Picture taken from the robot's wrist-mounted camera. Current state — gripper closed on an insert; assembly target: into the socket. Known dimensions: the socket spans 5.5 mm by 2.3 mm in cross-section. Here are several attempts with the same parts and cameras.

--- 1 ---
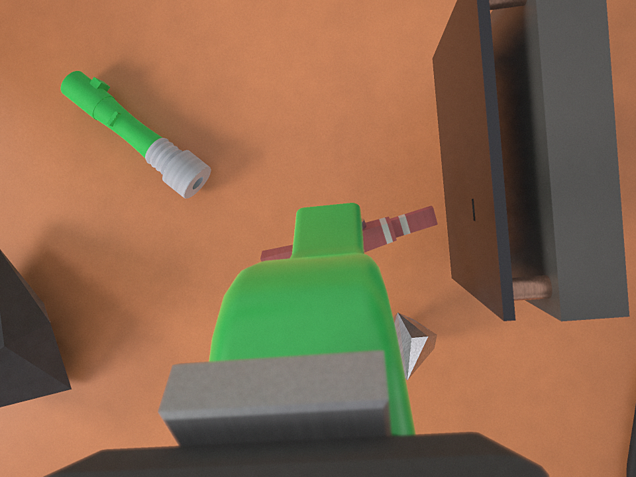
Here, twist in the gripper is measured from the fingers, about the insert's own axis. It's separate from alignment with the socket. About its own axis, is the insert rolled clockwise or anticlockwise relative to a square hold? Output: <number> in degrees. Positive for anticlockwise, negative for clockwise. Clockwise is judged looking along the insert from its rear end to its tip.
16
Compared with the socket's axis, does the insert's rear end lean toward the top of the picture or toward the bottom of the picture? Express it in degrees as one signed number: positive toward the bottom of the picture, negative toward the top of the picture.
12
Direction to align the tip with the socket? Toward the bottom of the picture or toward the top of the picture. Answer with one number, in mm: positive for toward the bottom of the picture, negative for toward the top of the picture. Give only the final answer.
0
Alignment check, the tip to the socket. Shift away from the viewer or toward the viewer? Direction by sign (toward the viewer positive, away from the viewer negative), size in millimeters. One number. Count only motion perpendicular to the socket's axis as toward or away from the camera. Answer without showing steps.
3
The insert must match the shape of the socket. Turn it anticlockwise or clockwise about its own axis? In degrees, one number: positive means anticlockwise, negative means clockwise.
20
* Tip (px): [434, 215]
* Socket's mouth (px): [473, 209]
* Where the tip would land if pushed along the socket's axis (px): [471, 211]
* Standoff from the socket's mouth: 9 mm

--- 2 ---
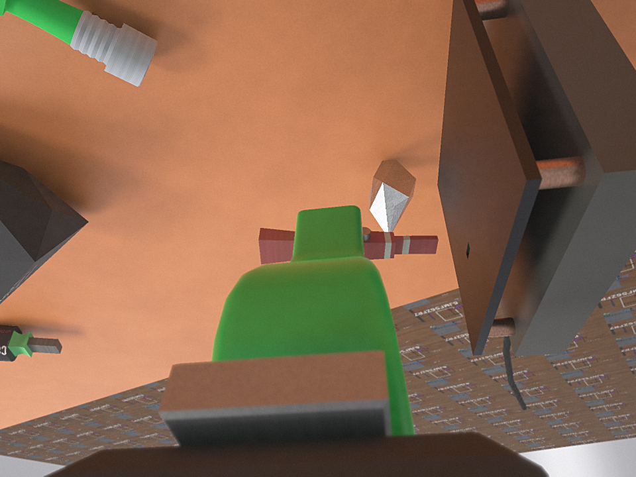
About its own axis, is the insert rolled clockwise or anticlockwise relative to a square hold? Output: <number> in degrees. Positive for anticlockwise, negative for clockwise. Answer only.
0
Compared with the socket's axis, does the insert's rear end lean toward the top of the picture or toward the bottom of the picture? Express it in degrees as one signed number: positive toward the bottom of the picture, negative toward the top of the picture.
-5
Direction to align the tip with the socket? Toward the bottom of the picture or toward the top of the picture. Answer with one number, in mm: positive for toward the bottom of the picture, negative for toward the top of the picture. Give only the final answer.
2
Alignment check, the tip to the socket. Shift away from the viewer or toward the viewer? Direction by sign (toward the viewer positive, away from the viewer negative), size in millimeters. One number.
-4
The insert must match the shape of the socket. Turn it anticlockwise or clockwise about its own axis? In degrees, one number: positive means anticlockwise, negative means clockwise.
-16
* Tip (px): [436, 244]
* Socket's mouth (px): [468, 250]
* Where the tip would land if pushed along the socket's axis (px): [469, 241]
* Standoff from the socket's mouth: 8 mm

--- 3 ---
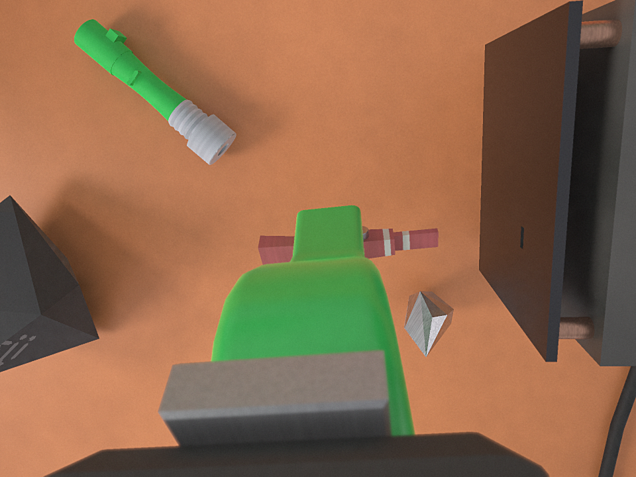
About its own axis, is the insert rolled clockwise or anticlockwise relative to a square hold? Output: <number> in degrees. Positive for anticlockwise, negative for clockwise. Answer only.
0
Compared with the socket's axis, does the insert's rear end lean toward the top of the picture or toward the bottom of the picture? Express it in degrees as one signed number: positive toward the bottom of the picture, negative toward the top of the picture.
3
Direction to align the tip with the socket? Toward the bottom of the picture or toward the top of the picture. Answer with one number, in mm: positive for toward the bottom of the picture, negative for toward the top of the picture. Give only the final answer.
1
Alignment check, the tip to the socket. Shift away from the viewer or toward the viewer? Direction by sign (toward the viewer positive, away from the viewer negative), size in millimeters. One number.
1
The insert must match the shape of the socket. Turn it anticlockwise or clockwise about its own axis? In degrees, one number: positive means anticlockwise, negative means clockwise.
24
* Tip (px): [437, 237]
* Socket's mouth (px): [522, 237]
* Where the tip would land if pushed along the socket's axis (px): [520, 235]
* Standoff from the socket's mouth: 20 mm

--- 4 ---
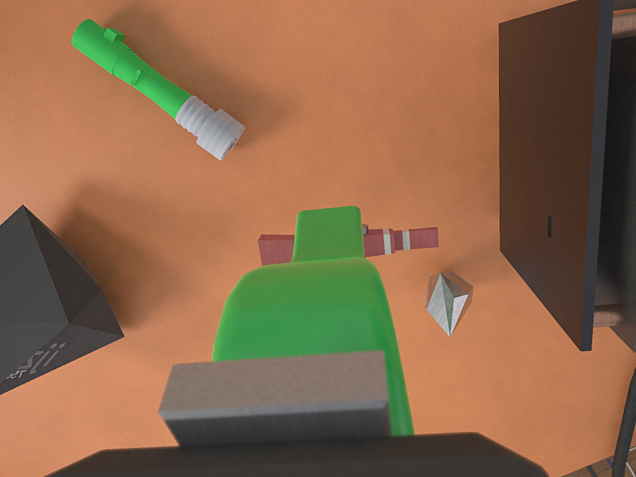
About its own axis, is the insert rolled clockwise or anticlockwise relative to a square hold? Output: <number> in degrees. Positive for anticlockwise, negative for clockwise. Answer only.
20
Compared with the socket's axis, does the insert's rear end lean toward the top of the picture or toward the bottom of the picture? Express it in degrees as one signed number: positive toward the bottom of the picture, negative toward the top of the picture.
0
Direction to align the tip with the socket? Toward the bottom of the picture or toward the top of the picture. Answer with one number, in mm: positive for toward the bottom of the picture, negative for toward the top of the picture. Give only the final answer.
0
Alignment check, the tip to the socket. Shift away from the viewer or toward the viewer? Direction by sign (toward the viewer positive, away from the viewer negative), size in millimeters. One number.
0
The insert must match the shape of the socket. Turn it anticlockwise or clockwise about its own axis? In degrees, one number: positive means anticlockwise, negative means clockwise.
0
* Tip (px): [437, 236]
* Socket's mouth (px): [549, 226]
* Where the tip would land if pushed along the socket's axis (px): [549, 226]
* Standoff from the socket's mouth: 27 mm

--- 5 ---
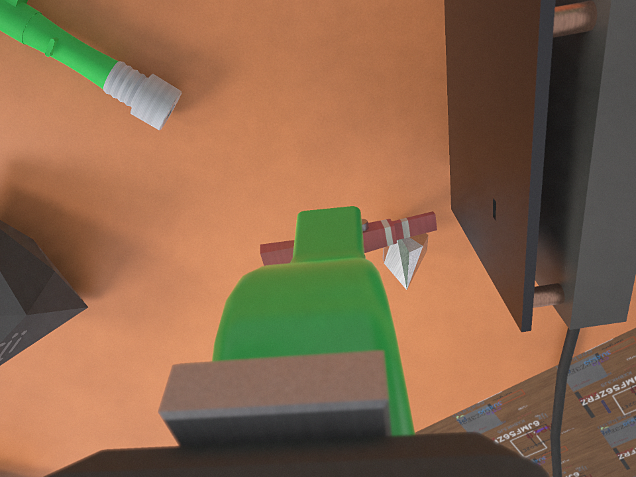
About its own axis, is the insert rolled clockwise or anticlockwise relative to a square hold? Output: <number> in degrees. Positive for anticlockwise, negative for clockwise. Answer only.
11
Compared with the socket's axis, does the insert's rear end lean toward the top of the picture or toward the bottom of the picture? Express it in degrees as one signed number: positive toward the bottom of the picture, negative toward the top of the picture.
5
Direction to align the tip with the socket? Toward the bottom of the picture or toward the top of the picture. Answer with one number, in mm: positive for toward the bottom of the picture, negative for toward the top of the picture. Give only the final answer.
0
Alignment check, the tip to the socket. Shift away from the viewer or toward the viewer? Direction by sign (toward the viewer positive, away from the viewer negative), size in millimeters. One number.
4
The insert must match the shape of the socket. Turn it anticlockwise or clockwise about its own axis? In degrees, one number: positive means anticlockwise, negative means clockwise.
-3
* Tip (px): [435, 220]
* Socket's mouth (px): [494, 209]
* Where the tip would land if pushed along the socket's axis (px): [490, 211]
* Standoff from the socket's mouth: 14 mm

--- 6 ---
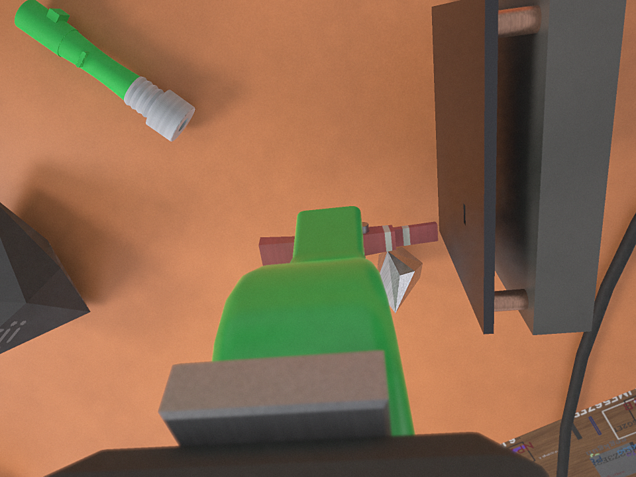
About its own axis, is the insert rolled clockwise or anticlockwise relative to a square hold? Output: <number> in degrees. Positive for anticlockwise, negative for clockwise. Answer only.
15
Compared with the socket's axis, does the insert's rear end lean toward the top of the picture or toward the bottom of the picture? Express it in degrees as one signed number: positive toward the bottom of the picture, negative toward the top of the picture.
3
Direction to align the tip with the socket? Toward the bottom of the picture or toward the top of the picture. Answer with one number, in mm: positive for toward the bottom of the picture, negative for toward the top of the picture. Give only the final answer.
-4
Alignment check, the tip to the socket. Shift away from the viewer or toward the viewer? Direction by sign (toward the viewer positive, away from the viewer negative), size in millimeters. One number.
-1
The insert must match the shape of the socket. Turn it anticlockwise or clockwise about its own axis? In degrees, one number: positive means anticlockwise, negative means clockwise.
1
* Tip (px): [437, 231]
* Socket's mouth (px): [464, 214]
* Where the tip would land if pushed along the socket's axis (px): [466, 228]
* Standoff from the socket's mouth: 7 mm

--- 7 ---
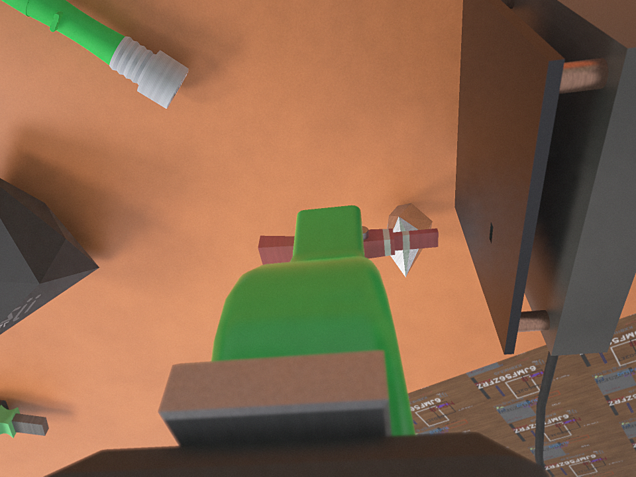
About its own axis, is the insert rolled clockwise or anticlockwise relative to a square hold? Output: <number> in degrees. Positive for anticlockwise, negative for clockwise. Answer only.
0
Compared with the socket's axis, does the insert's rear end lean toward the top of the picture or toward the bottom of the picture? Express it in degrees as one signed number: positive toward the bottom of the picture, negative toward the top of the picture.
0
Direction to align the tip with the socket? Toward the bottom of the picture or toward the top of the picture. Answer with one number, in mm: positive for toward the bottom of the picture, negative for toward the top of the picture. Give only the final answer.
0
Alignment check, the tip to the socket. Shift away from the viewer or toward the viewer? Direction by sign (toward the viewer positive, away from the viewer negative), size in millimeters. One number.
0
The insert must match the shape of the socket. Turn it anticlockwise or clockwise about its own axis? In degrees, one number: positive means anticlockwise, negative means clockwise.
0
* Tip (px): [437, 237]
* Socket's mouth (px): [491, 232]
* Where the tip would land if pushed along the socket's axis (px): [491, 232]
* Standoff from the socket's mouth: 13 mm

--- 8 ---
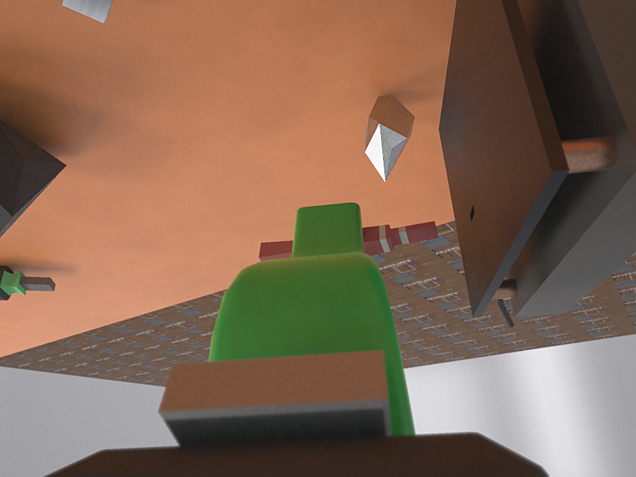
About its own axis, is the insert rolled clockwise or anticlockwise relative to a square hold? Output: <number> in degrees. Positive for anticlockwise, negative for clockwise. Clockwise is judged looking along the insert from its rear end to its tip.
-12
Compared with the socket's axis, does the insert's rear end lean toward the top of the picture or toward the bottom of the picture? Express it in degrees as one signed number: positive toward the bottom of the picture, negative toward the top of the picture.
5
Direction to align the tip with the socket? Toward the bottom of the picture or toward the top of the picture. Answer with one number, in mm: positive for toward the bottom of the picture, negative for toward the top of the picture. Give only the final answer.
-3
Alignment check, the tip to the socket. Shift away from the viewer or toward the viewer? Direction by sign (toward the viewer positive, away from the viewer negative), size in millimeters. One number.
-2
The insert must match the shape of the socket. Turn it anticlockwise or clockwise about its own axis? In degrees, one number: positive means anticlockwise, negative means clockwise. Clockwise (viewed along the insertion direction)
-15
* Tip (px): [436, 229]
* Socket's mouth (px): [472, 213]
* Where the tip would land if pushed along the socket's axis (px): [475, 226]
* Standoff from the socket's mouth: 9 mm
